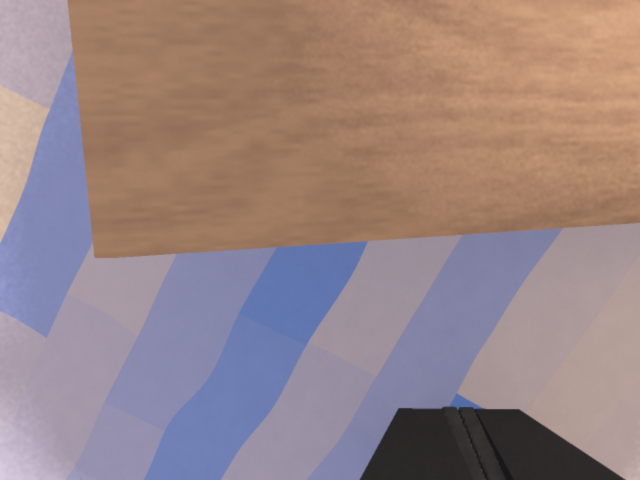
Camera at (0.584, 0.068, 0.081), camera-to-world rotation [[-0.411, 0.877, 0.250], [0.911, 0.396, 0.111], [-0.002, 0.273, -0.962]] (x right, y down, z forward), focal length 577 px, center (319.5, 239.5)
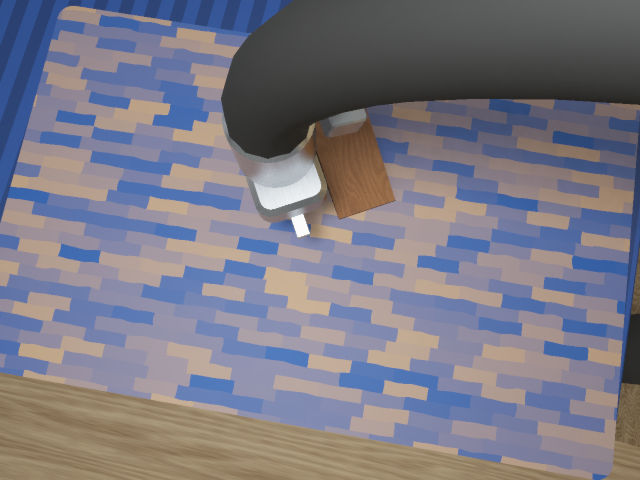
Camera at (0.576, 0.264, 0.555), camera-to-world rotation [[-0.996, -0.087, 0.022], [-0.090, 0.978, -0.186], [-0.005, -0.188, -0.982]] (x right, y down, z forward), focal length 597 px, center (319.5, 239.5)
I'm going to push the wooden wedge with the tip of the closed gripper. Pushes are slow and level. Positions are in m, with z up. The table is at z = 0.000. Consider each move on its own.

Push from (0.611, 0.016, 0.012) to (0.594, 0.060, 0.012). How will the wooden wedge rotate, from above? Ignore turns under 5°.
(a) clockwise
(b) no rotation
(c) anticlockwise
c

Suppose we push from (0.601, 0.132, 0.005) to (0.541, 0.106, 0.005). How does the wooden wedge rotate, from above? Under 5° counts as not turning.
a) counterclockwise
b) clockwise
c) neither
a

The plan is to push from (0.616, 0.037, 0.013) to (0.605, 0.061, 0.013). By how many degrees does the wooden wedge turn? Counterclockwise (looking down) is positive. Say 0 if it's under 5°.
13
